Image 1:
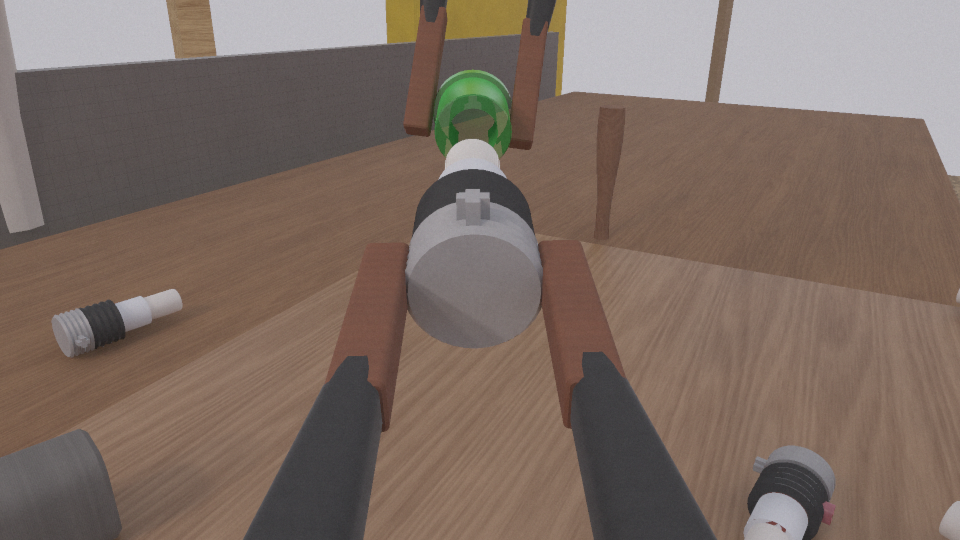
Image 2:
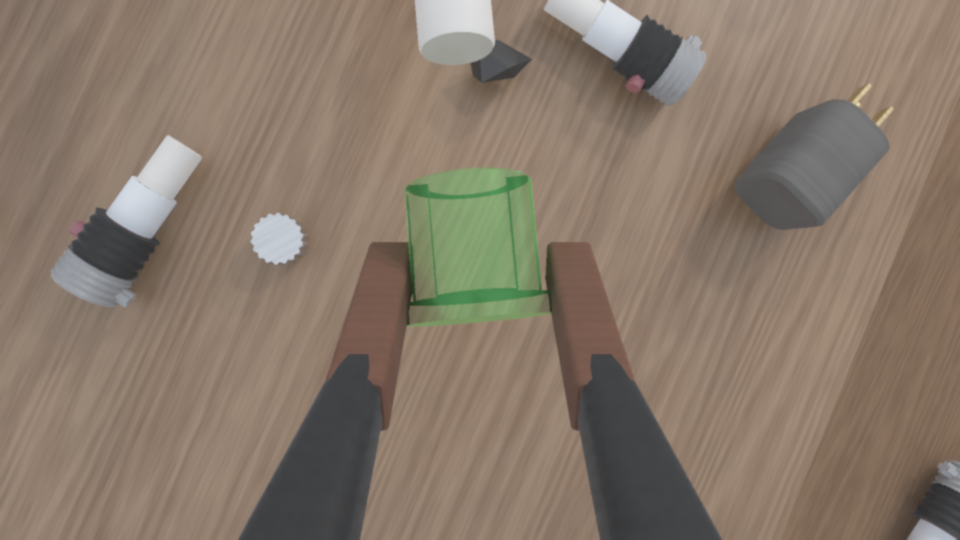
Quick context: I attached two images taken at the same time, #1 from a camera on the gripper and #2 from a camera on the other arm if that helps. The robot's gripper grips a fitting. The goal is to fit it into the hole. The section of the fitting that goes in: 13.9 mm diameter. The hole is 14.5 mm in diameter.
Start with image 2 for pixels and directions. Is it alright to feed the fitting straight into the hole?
Yes. It's lined up and straight, so guide it straight in.
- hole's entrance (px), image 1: (473, 133)
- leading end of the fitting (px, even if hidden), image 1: (472, 164)
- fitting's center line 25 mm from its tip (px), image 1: (473, 203)
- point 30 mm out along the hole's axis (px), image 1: (473, 170)
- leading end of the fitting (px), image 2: (457, 49)
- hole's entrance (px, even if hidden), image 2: (467, 184)
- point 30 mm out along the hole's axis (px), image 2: (454, 25)
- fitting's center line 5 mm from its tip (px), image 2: (454, 23)
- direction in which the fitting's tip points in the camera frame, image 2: [0.09, 0.99, -0.11]
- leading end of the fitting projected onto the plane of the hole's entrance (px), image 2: (469, 184)
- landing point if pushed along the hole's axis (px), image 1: (472, 133)
